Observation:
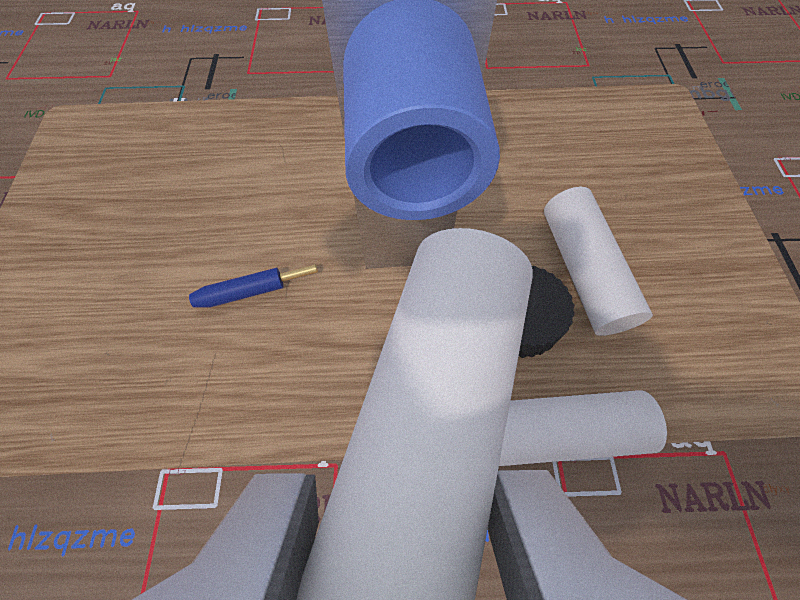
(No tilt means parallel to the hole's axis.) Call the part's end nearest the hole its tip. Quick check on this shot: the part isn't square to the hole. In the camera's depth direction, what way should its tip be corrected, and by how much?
Toward the camera, 7.5°
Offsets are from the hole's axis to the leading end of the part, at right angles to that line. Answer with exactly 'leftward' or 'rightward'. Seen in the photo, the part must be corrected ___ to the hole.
leftward
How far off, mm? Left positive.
-8 mm
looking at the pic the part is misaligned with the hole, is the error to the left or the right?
to the right
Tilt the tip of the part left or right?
Left
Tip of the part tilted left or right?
Right
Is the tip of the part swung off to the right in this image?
Yes.
